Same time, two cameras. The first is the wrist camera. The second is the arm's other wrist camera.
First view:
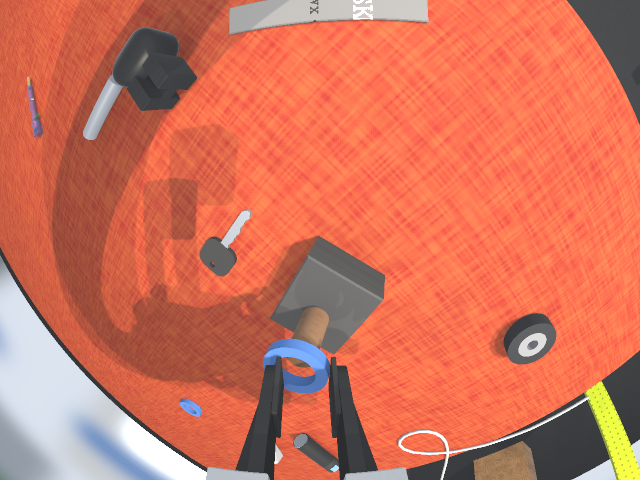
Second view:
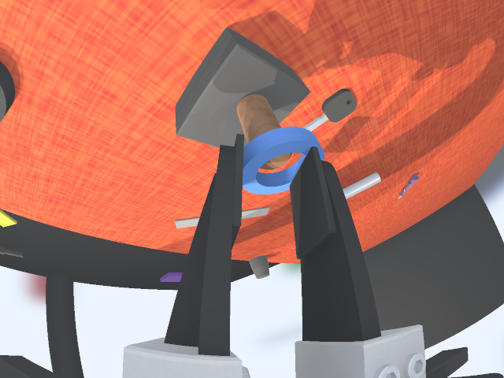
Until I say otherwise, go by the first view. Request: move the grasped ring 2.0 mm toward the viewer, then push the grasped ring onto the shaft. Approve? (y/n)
No. Tilt the grasped ring's tail end 2 degrees away from the viewer, pivoting on its leading end. Then make that move, and push it straight on.
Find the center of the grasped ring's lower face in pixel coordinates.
[298, 362]
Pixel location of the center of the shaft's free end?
[299, 359]
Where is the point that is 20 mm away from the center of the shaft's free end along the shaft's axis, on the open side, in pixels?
[285, 394]
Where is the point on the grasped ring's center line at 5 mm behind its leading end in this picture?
[295, 370]
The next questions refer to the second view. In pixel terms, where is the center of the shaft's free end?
[274, 159]
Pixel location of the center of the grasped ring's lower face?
[277, 157]
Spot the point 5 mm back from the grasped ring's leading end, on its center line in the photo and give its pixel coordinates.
[282, 169]
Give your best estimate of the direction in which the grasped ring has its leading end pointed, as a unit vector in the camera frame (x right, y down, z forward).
[-0.25, -0.84, 0.48]
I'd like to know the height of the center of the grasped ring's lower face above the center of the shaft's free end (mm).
0.7 mm
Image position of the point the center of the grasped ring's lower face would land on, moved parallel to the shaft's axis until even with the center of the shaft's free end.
[277, 155]
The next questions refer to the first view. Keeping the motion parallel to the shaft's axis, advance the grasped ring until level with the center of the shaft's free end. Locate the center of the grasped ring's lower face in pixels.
[298, 361]
